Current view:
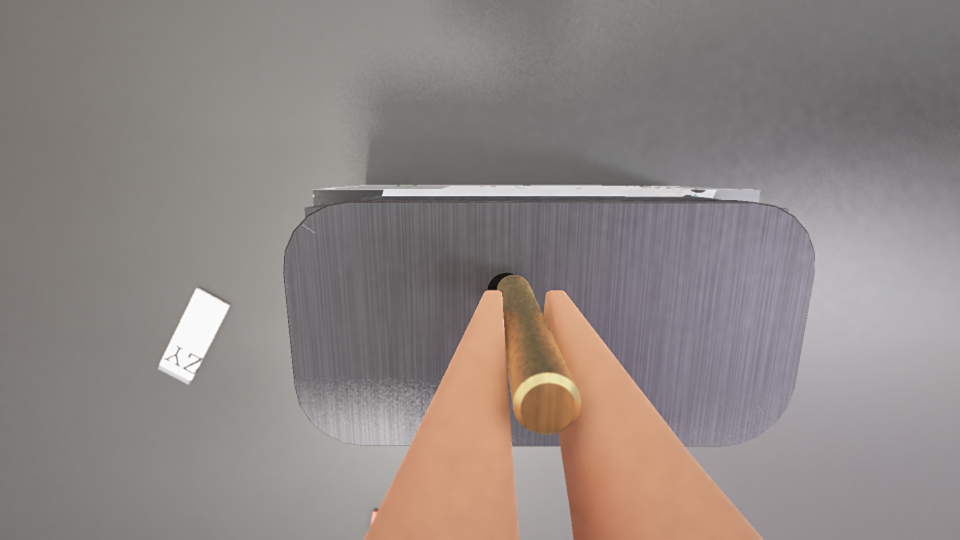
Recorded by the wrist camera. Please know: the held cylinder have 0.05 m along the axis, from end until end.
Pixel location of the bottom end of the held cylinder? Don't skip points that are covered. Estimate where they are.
(513, 290)
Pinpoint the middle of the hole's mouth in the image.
(506, 291)
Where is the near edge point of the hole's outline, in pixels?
(501, 273)
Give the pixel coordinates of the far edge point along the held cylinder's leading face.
(516, 303)
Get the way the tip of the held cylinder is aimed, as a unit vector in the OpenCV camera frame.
[0.00, -0.21, 0.98]
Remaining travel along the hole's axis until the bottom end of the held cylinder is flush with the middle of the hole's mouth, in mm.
3 mm
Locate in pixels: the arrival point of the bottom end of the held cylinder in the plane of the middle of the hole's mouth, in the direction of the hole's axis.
(512, 287)
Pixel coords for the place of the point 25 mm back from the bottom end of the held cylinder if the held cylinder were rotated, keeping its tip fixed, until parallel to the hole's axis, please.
(524, 328)
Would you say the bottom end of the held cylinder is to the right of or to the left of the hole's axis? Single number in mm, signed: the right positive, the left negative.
2
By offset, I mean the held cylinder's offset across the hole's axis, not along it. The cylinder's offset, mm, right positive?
2 mm
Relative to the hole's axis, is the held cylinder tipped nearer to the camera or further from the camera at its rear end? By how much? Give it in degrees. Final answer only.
0°
